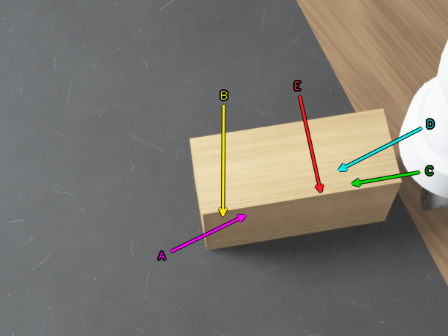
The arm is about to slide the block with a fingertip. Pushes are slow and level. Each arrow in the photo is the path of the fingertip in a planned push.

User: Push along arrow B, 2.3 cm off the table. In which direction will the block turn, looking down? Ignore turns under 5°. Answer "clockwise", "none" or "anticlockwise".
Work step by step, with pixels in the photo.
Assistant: The push goes from [223, 105] to [222, 214].
In the photo, it goes mostly down.
The center of mass is at [291, 181]. Projected to the push's height, it's at [290, 188].
The push's line passes left of the center of mass.
Pushing down, left of the center of mass, turns it counterclockwise.
Answer: anticlockwise
